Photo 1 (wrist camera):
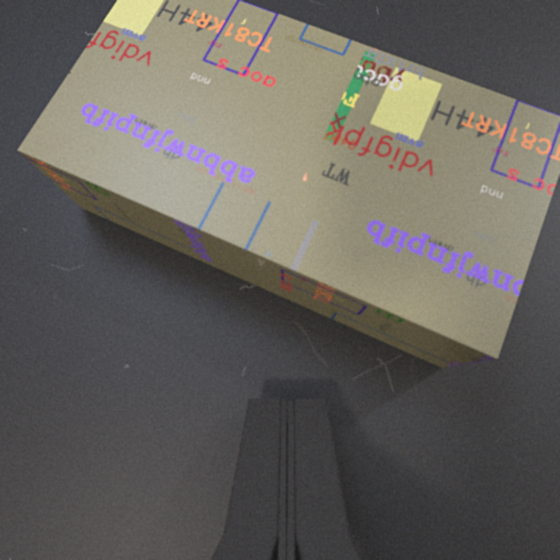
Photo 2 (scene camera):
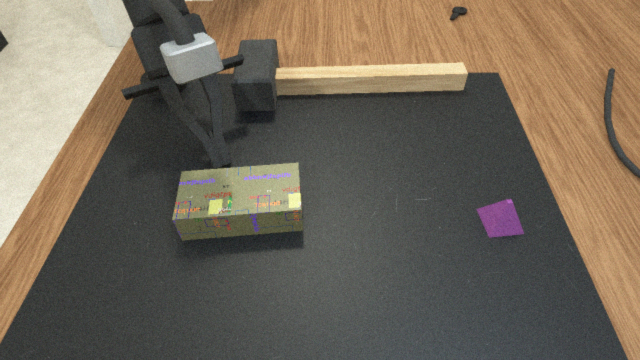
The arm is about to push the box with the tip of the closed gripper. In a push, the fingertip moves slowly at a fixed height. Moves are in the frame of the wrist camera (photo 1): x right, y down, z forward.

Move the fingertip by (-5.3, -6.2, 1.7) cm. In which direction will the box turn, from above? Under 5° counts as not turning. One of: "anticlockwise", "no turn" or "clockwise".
clockwise

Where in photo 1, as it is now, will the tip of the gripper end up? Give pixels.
(81, 160)
